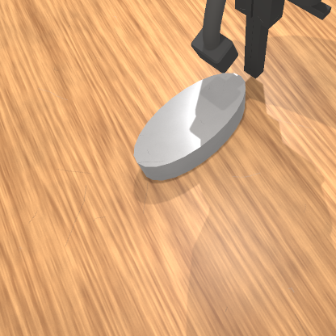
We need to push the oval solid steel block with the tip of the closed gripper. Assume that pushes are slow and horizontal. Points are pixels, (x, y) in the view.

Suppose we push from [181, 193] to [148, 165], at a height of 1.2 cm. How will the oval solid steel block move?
It slides, and turns clockwise by about 20° (seen from above).
